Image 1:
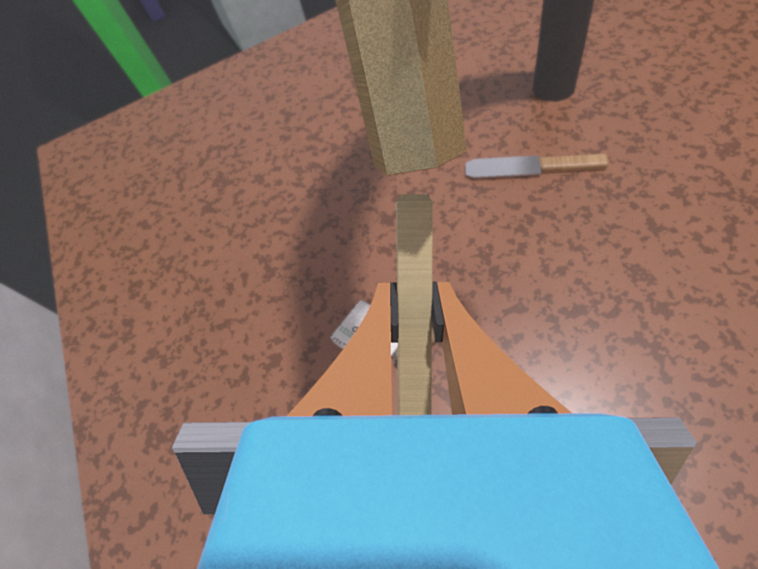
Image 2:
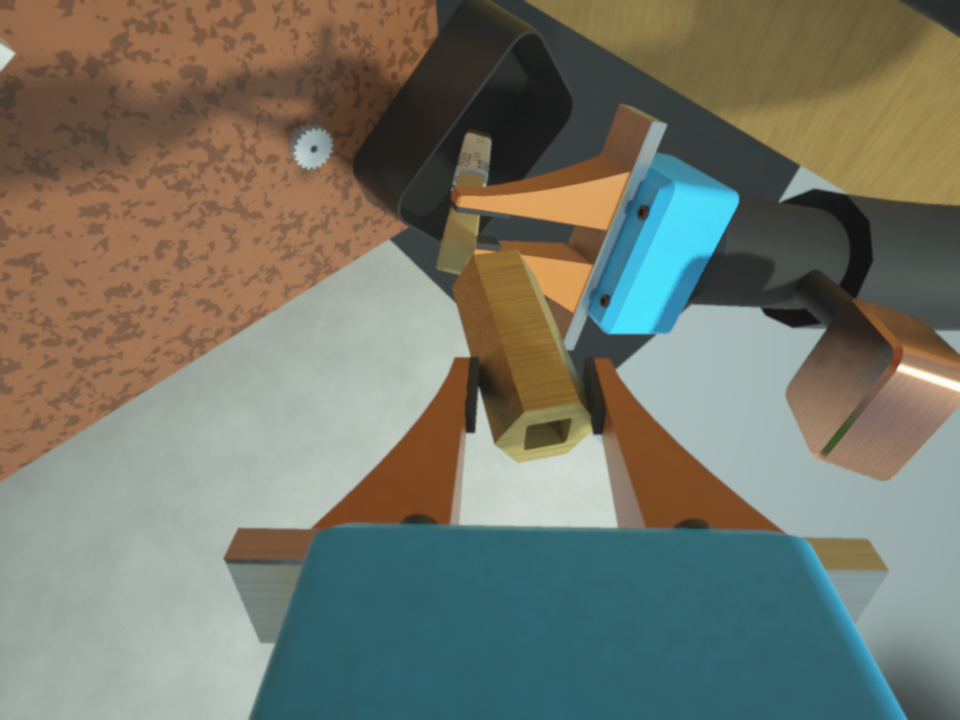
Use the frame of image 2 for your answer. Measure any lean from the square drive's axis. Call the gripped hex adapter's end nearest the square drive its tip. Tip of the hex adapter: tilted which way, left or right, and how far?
16° to the left
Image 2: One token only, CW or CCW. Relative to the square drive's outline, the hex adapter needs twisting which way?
CW
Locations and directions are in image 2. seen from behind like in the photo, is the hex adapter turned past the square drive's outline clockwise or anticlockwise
anticlockwise
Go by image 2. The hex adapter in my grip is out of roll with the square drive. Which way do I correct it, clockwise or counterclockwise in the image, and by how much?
Clockwise, by 15°.
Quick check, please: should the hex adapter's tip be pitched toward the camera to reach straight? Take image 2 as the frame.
No
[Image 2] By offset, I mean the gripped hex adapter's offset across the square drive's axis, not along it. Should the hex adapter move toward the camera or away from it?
toward
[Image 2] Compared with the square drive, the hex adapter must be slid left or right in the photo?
Left
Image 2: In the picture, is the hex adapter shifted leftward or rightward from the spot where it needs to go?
It's shifted rightward.
